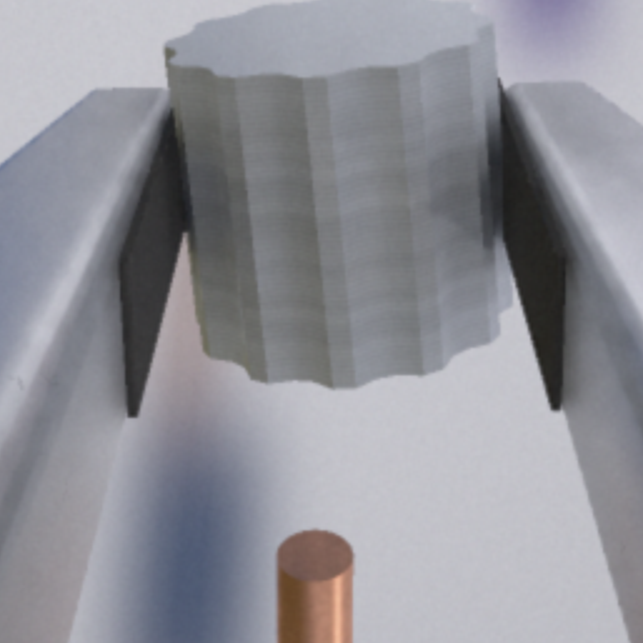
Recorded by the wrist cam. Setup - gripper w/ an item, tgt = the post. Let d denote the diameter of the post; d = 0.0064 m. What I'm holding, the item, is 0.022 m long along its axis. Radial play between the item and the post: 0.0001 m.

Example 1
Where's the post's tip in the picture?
[315, 554]

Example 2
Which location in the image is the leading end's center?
[354, 309]

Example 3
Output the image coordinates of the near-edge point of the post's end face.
[314, 581]

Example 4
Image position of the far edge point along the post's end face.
[315, 529]

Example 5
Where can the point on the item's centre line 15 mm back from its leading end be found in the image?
[336, 123]

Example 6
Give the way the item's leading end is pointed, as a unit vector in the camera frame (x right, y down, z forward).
[0.09, 0.98, 0.20]

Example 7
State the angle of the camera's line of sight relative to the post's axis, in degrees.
52

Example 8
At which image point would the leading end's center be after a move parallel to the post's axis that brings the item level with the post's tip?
[350, 567]

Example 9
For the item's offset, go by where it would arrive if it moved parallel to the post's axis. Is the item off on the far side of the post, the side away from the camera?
No

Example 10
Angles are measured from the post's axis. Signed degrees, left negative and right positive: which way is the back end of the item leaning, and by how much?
-6°

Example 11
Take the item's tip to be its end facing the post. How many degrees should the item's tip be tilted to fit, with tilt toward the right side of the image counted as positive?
-6°

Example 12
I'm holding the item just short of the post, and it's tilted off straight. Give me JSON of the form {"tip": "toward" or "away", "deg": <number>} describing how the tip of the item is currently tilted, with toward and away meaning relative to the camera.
{"tip": "toward", "deg": 4}

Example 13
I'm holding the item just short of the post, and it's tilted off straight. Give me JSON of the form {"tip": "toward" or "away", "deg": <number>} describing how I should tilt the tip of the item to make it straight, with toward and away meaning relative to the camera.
{"tip": "away", "deg": 4}
